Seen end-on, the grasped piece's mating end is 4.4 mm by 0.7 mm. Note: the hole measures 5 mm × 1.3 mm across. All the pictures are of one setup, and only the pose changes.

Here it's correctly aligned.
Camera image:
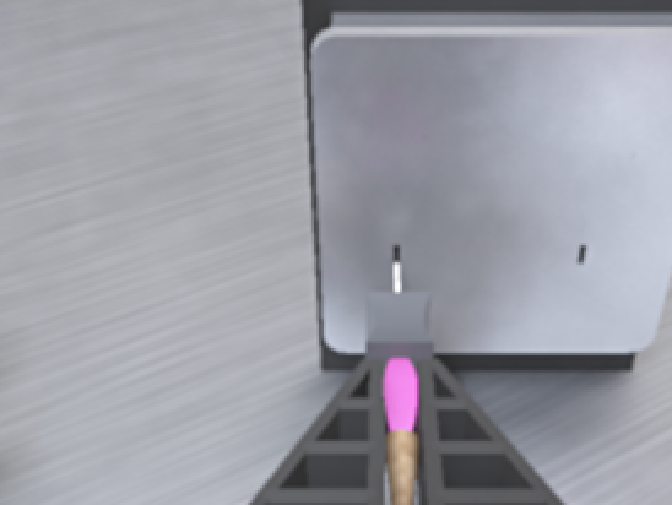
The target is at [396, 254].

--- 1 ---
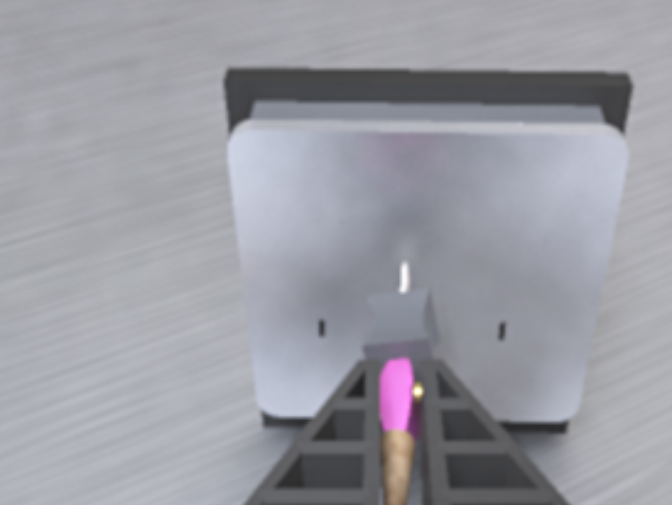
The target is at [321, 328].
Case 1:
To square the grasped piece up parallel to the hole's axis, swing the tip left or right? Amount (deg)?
Left, 2 degrees
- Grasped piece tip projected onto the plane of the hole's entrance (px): [406, 270]
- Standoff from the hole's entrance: 0.2 mm

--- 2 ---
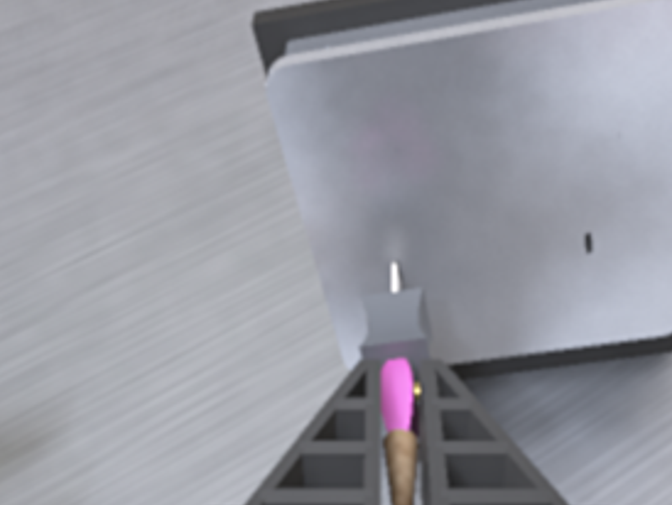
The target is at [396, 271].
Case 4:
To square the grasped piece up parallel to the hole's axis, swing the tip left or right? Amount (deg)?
0 degrees
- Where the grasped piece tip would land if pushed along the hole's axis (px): [395, 270]
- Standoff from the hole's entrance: 0.2 mm

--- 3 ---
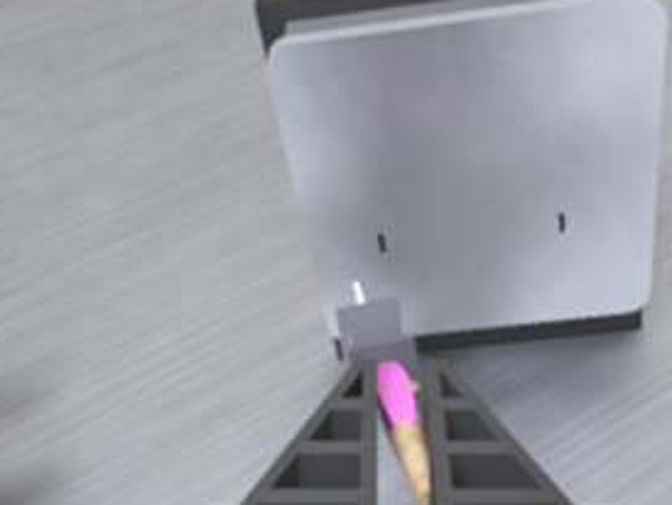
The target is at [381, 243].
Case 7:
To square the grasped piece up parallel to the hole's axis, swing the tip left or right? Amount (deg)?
Right, 11 degrees
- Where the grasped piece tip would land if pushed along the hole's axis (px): [357, 247]
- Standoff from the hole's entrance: 14.5 mm

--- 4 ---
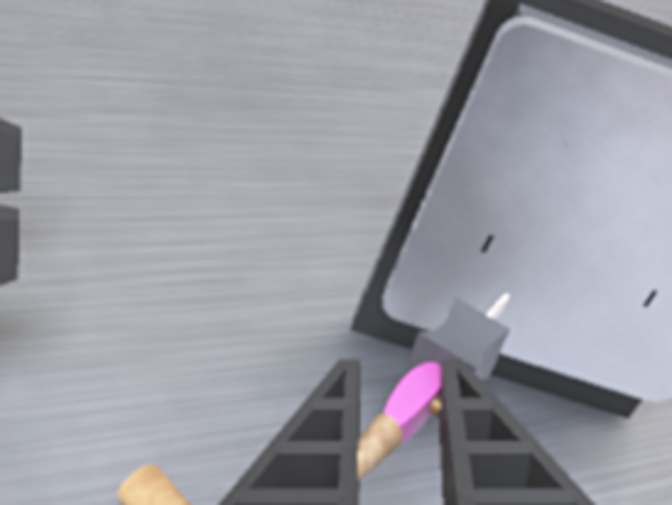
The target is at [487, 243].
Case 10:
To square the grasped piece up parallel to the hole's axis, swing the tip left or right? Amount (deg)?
Left, 25 degrees
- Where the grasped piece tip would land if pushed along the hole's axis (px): [503, 250]
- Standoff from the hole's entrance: 17.9 mm

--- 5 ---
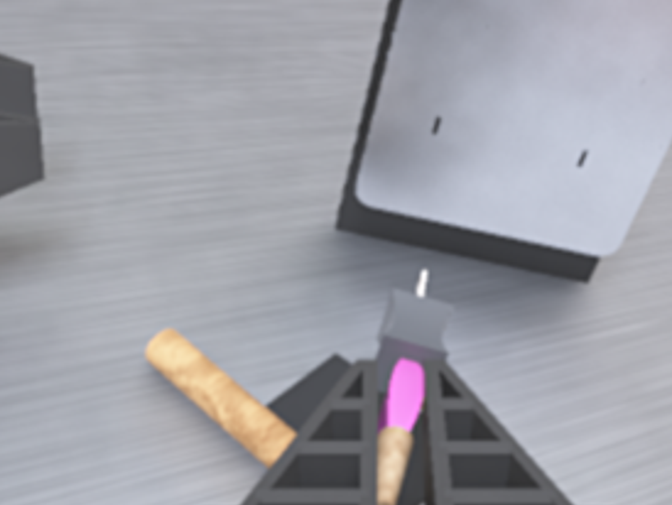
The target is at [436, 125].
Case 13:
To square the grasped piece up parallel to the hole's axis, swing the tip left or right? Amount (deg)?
Left, 5 degrees
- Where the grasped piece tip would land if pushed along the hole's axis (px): [424, 136]
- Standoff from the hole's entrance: 59.0 mm
